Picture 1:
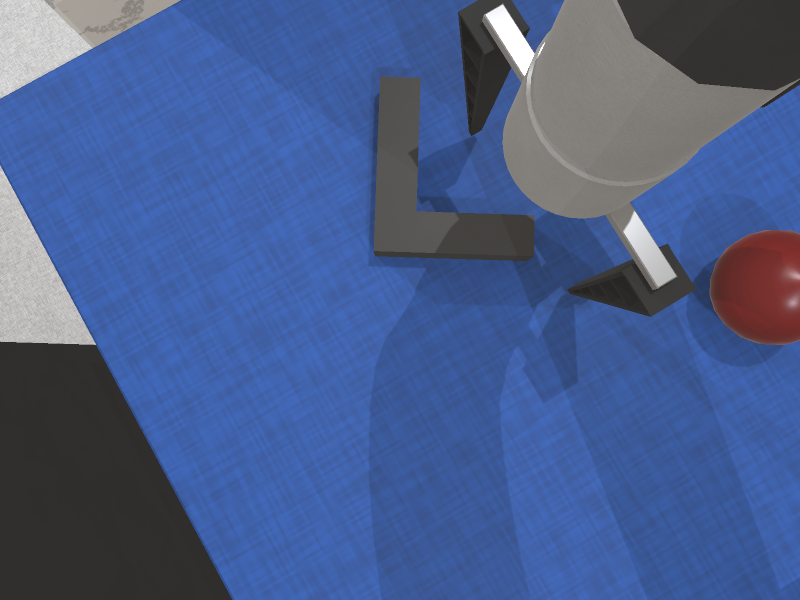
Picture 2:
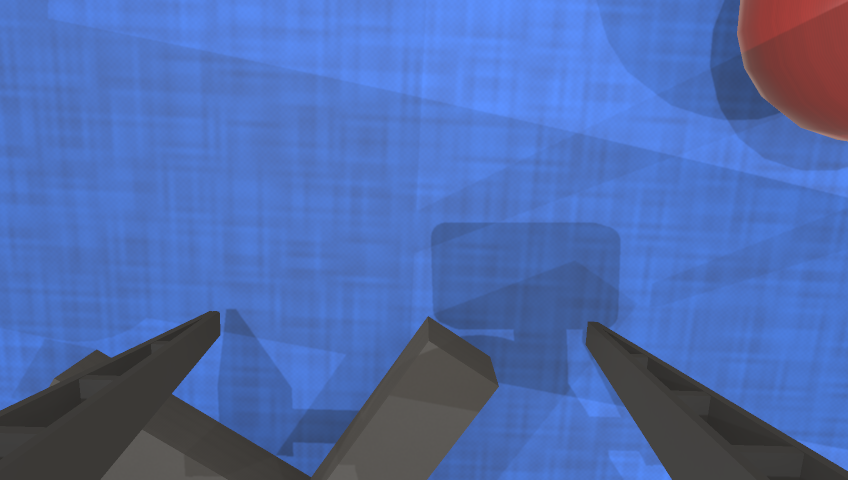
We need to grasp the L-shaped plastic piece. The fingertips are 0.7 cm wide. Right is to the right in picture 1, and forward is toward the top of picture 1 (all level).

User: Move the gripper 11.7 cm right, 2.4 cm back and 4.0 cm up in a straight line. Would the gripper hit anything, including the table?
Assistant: Yes.
